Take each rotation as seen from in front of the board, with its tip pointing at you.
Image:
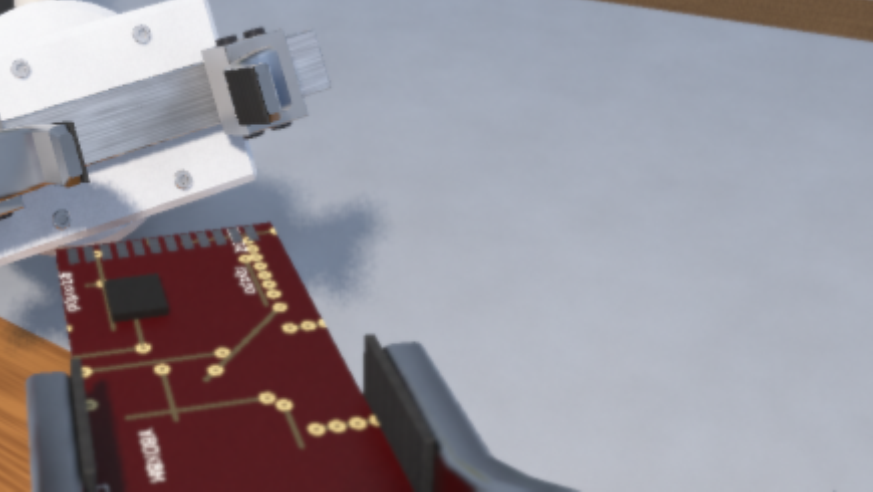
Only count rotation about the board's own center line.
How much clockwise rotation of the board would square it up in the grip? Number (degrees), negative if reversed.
-3
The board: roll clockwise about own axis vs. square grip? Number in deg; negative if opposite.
+3
